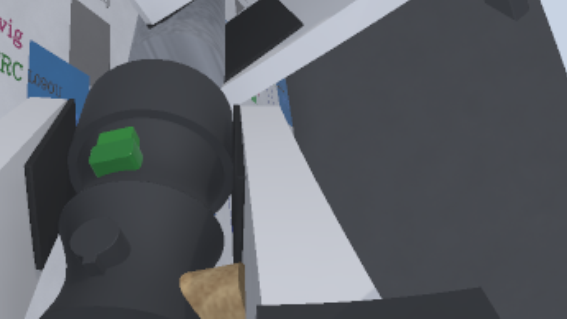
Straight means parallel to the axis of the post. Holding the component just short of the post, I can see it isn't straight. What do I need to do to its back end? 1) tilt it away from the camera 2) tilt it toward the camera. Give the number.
1
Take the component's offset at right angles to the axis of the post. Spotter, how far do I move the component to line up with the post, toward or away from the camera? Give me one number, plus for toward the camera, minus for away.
+1.2 mm
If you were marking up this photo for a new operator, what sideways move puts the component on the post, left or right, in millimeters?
Right, 2.2 mm
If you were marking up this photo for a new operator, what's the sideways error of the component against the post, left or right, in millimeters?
Left, 2.2 mm
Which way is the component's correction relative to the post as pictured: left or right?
Right
